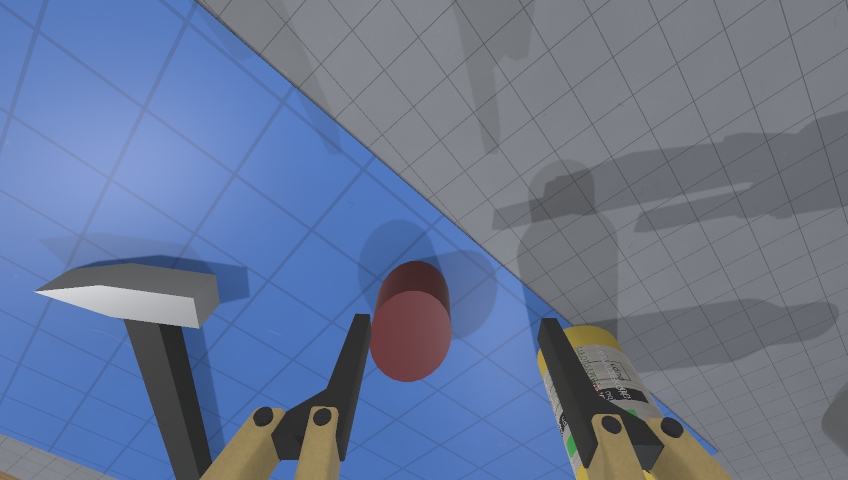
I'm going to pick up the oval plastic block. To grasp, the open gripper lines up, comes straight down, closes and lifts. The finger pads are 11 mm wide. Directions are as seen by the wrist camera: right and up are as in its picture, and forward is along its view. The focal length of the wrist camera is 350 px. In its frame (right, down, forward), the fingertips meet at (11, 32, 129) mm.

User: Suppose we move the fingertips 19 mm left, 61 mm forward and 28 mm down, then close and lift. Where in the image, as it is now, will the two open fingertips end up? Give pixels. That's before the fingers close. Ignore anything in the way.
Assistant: (352, 348) and (466, 351)

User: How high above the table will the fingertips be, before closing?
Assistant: 17 mm

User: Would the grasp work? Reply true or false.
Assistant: true

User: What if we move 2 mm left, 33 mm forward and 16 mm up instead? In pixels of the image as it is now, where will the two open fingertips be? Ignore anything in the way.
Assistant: (377, 273) and (511, 276)

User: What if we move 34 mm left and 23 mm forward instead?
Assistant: (301, 312) and (443, 315)
